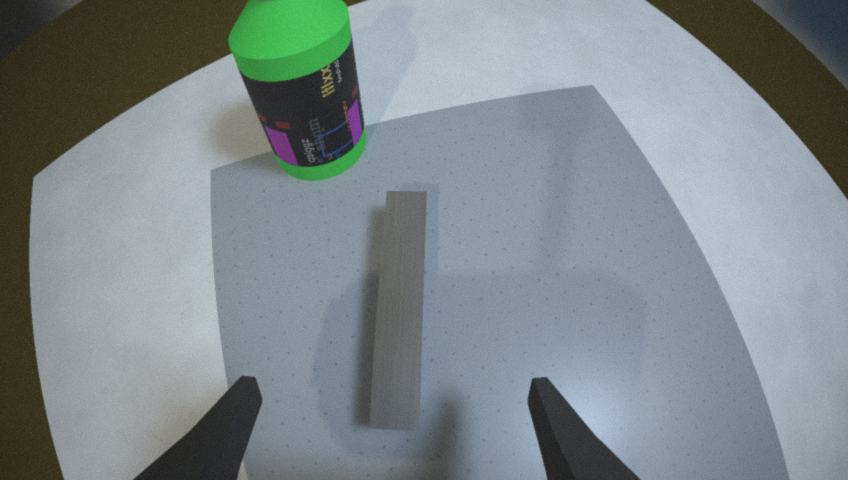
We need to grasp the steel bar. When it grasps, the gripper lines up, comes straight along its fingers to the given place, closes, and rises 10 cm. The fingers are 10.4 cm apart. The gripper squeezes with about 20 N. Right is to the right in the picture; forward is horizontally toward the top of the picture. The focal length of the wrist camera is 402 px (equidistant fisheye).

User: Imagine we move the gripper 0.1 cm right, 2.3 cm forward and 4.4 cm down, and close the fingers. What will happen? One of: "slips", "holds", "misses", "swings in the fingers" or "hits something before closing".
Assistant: holds

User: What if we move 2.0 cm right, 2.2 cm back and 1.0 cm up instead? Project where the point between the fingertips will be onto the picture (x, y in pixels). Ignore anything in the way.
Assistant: (447, 454)

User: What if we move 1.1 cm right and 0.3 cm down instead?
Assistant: (420, 395)

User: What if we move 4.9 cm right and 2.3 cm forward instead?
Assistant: (518, 334)

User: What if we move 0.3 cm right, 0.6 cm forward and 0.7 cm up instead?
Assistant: (398, 377)

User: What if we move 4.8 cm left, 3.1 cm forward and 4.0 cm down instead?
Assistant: (301, 335)

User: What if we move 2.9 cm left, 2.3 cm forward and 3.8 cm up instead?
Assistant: (291, 303)

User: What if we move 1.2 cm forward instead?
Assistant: (392, 363)
